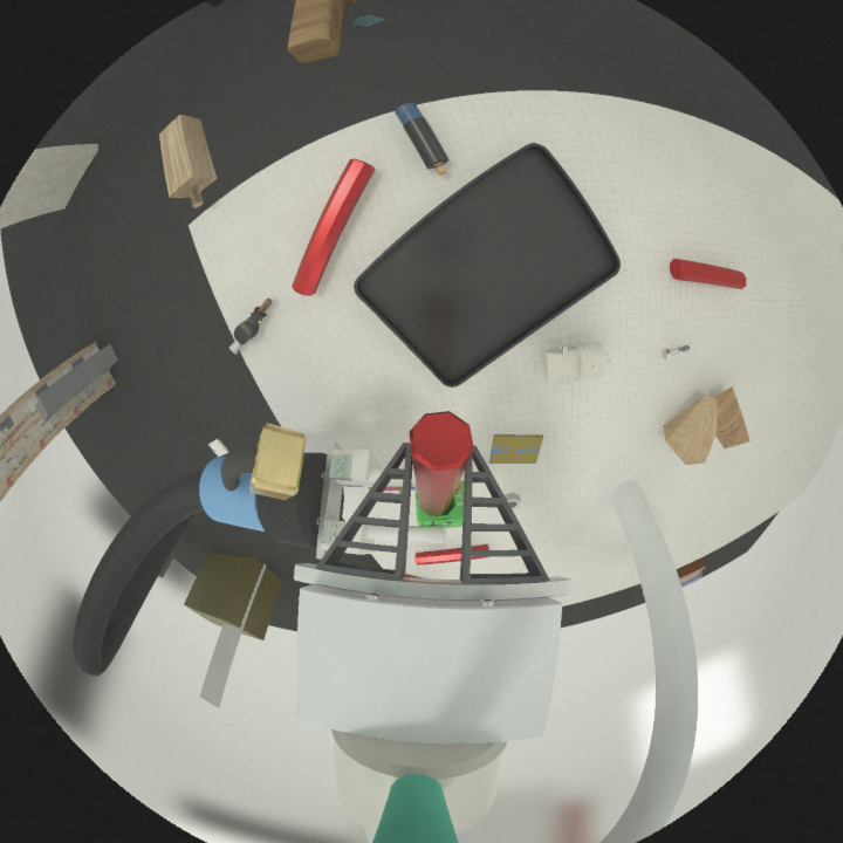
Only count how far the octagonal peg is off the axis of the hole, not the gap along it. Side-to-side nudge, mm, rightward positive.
4.2 mm
